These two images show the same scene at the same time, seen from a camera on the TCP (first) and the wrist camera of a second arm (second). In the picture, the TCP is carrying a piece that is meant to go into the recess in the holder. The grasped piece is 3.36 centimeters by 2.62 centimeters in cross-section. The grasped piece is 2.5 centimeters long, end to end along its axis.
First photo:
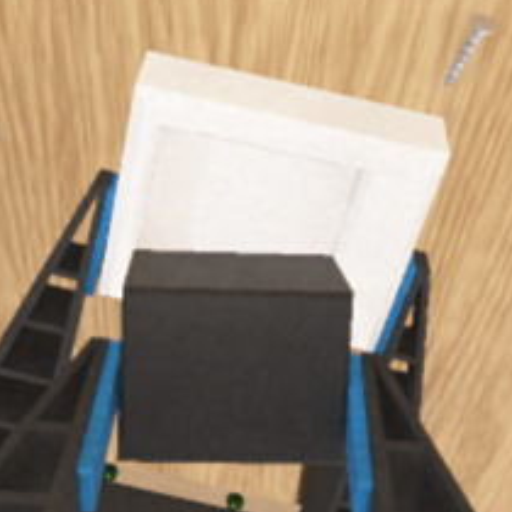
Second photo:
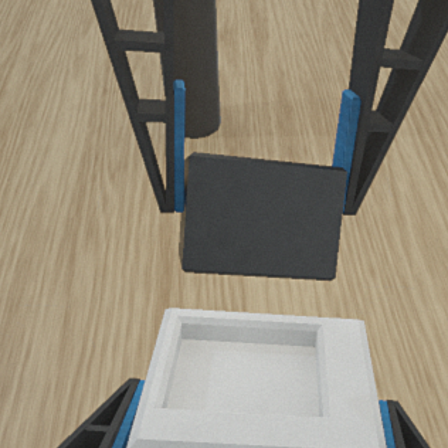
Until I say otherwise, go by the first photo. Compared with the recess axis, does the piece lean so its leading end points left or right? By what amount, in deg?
Left, 4°

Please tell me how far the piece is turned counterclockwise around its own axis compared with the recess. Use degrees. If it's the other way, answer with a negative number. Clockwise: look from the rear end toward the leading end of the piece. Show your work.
Across its leading end, its midline runs from [135, 323] to [323, 328]
Matched to the recess, that would run from [137, 307] to [321, 343]
So it's rolled about 10° counterclockwise
Answer: 10

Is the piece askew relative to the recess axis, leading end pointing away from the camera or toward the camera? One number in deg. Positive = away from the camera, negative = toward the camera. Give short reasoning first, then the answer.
If it were straight, the piece would be seen about 43° from end-on
It's seen about 18° from end-on
Its rear end leans 43 - 18 = 25° toward the camera, so its leading end points away from the camera
Answer: 25
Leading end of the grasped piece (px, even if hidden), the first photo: [230, 326]
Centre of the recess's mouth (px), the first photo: [244, 219]
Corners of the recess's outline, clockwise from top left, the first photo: [159, 130], [364, 175], [321, 300], [133, 260]
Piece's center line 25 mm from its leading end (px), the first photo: [235, 379]
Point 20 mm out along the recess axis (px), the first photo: [235, 286]
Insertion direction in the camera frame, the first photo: [0.06, -0.51, 0.86]
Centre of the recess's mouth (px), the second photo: [246, 362]
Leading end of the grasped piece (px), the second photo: [251, 268]
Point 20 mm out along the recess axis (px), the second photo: [249, 303]
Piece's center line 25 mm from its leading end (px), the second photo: [260, 161]
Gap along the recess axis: 30.4 mm
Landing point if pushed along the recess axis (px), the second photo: [246, 361]
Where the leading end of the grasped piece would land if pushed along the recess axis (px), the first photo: [244, 218]
